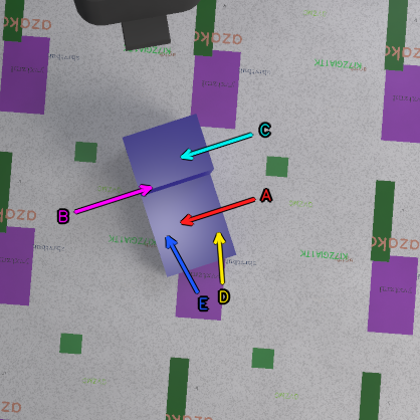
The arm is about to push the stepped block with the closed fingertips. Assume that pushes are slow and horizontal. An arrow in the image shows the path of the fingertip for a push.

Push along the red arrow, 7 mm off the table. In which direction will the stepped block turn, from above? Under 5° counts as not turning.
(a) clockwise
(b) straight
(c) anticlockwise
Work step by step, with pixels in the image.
The push goes from [253, 199] to [182, 222].
In the image, it goes mostly left.
The center of mass is at [174, 181].
The push's line passes below the center of mass.
Pushing left, below the center of mass, turns it clockwise.
Answer: a
